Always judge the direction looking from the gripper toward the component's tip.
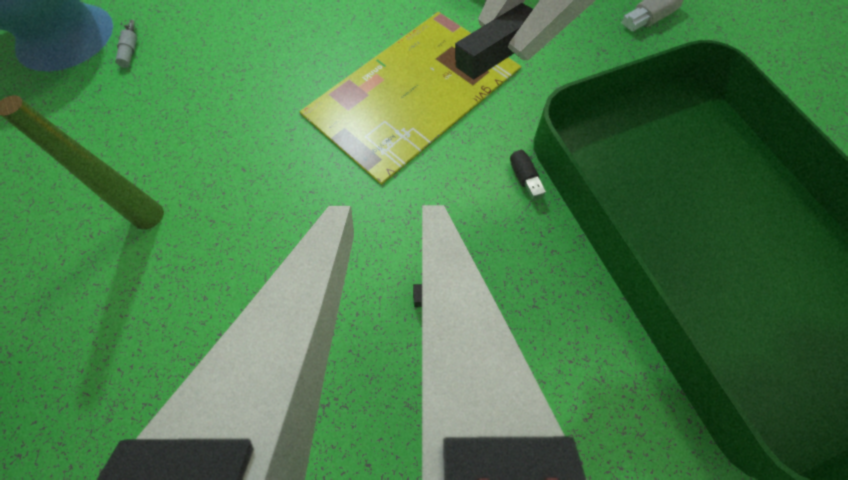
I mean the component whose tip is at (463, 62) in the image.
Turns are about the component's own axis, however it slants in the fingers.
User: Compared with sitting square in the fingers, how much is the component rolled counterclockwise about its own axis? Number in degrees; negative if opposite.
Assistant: -7
